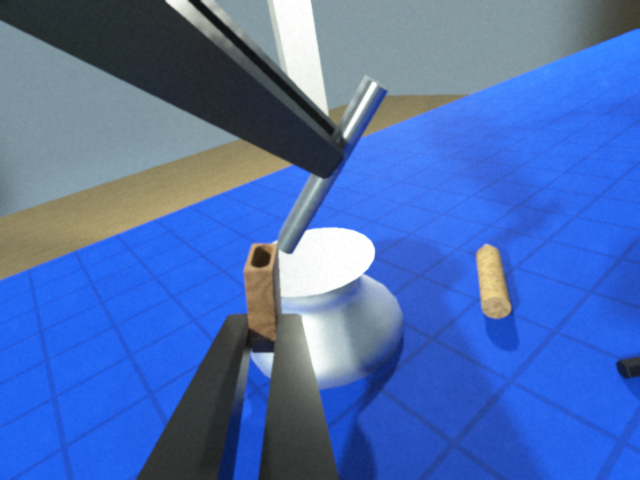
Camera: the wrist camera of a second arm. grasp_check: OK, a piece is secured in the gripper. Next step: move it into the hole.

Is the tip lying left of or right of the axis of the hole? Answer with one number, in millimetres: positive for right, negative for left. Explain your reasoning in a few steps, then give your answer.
Tip at (286, 241), hole at (261, 255)
Gap along the axis ≈ 4.2 mm
Pushed straight in, it lands at (286, 254)
Its miss has a component of 25.0 px right
Scale that way ≈ 3.38 px/mm
Offset = 25.0 / 3.38 = 7.4 mm
Final answer: 7.4

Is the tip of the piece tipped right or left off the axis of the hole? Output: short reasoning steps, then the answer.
Tip at (286, 241)
30 mm back along its center line: (336, 153)
If it were straight, that would be at (282, 139)
The difference has a component of 52.9 px right
At about 3.81 px/mm, that's 52.9 / 3.81 = 13.9 mm
Its tail end leans asin(13.9 / 30) = 28° that way, so its tip points left
Final answer: left

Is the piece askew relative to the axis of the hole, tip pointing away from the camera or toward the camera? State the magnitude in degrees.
away, 5 degrees

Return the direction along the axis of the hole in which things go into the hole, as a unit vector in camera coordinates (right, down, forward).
[0.00, 0.89, 0.45]

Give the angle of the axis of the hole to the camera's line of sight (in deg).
61 degrees

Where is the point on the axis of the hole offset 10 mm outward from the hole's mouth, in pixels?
(259, 225)

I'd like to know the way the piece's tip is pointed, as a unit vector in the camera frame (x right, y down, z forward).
[-0.47, 0.78, 0.42]
